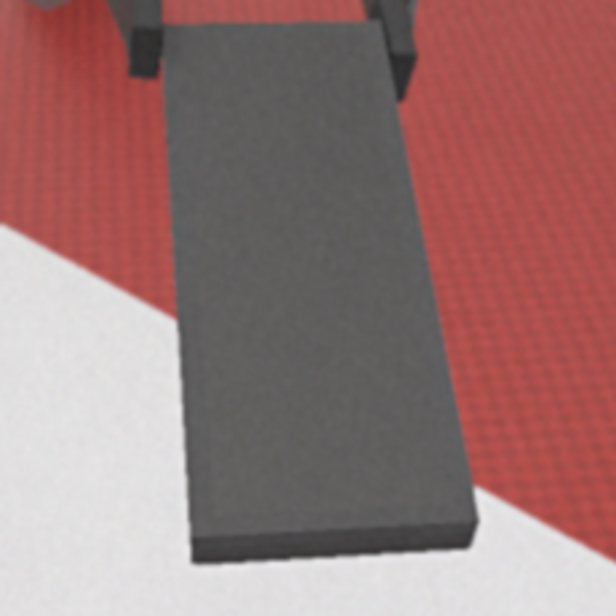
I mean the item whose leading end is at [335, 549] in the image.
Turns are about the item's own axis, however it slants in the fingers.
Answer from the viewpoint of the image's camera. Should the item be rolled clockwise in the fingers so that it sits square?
yes
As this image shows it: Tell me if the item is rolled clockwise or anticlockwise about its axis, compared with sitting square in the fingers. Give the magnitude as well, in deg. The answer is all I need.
8.1 deg anticlockwise
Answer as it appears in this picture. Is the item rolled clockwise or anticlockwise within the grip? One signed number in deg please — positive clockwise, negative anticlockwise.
-8.1
